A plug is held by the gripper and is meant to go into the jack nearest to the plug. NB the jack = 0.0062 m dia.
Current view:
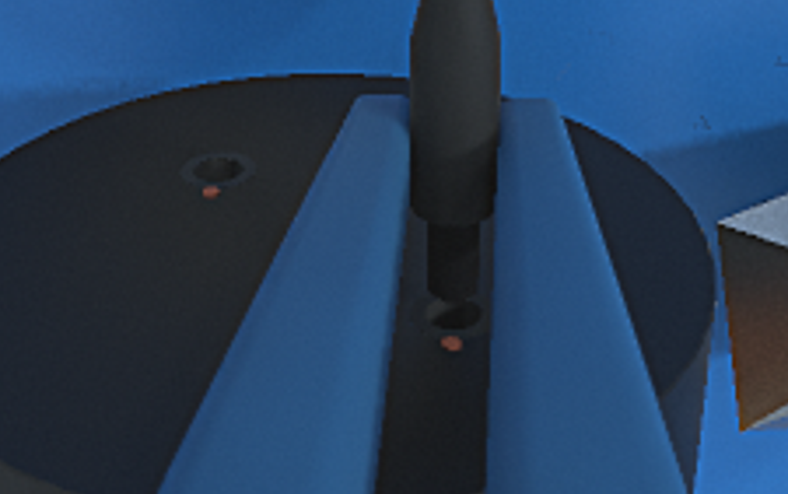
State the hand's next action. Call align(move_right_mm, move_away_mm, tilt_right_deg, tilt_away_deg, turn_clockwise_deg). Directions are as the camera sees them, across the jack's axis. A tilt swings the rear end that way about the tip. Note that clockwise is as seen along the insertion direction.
align(0.1, -0.3, 0, 0, 0)

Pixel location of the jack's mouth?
(453, 314)

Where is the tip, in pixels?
(452, 293)

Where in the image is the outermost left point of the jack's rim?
(424, 313)

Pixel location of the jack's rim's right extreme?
(482, 314)

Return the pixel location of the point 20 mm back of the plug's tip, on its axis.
(454, 126)

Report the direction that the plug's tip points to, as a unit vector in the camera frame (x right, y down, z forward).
[-0.03, 0.84, 0.54]

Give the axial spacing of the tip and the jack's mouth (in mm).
2

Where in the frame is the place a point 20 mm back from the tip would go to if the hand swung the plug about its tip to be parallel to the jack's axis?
(454, 127)

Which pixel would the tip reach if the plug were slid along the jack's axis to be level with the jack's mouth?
(452, 312)
